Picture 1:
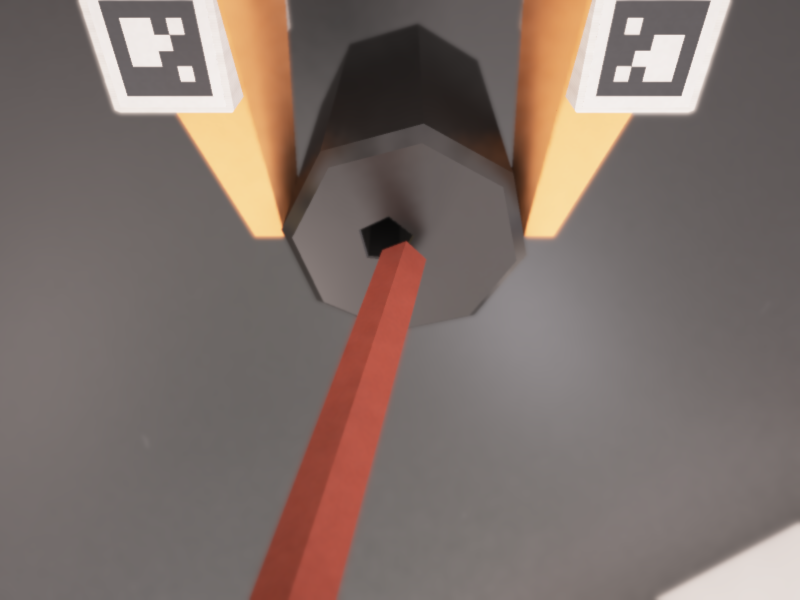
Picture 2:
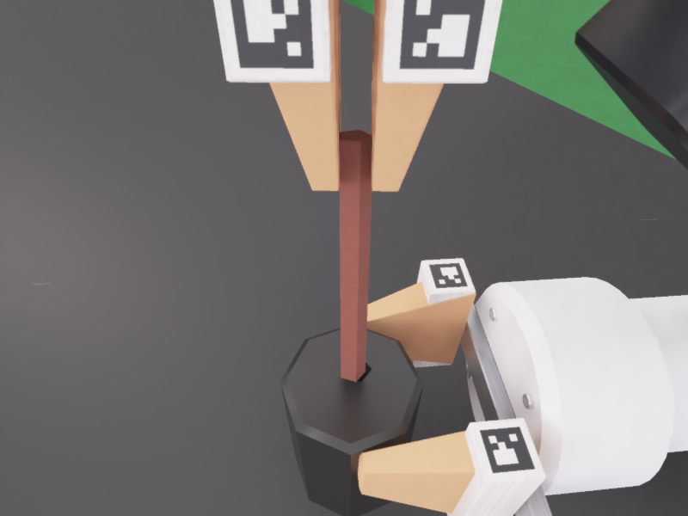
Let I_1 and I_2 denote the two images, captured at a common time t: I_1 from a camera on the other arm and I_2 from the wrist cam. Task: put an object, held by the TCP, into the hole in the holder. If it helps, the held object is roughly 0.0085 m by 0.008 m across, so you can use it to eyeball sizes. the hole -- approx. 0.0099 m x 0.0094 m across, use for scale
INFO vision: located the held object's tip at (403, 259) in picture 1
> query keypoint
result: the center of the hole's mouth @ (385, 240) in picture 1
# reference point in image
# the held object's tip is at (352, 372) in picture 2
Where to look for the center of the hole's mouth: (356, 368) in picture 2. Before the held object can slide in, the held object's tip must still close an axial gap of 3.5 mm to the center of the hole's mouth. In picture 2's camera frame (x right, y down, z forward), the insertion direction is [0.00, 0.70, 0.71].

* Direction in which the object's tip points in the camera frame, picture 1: [0.18, -0.61, 0.77]

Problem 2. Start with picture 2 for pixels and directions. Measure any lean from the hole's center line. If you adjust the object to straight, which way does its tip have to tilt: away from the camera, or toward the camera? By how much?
Away from the camera, 10 degrees

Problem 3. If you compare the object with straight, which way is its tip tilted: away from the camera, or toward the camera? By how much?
Toward the camera, 10 degrees
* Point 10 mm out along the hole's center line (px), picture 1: (384, 272)
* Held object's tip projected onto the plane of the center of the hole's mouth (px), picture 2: (351, 377)

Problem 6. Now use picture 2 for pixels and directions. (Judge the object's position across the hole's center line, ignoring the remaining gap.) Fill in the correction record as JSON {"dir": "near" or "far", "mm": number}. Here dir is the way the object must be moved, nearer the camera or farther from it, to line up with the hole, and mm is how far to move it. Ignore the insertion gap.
{"dir": "far", "mm": 3.7}
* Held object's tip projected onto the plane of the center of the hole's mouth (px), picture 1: (403, 248)
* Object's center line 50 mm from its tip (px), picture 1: (329, 492)

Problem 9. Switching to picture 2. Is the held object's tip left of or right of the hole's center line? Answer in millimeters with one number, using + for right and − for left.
-1.5

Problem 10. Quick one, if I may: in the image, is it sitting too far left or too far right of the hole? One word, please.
left
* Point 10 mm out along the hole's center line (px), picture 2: (356, 352)
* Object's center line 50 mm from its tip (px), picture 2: (353, 248)
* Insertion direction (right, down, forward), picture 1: [0.00, -0.64, 0.77]

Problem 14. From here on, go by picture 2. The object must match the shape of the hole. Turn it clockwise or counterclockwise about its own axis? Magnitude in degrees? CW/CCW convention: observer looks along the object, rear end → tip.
0°
